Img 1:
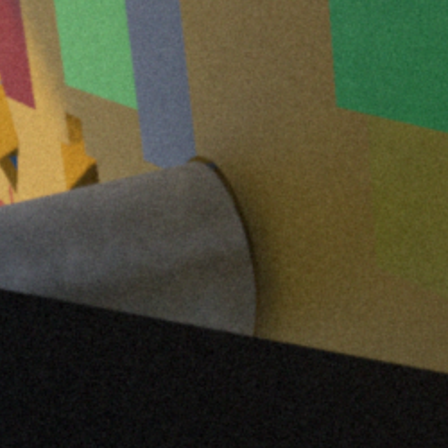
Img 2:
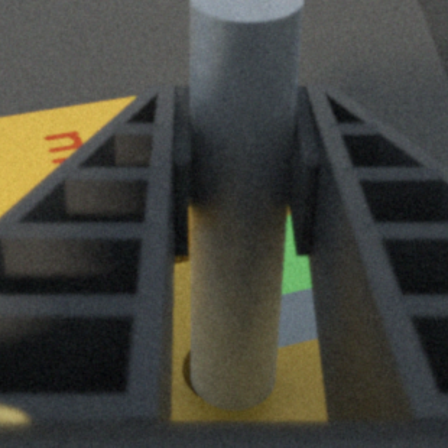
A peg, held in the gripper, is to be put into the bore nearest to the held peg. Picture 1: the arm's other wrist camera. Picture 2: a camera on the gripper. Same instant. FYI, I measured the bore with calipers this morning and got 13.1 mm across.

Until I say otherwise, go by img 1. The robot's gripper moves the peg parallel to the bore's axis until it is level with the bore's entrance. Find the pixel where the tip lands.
(229, 256)
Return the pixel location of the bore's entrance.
(215, 254)
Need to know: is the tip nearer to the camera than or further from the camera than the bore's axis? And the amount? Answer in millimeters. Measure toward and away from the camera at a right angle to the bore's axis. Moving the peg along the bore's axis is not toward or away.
2.4 mm nearer
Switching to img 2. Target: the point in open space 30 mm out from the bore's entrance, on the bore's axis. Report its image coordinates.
(229, 214)
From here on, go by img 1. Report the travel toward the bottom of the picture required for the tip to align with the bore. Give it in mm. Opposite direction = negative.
-0.3
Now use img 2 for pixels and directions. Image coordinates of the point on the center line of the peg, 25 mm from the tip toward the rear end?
(237, 247)
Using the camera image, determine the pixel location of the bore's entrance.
(225, 368)
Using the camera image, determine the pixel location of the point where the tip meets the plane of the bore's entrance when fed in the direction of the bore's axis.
(233, 379)
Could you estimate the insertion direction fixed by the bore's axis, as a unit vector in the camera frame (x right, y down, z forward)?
[0.00, 0.85, 0.53]
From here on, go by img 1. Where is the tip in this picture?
(211, 259)
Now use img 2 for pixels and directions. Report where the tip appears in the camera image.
(233, 375)
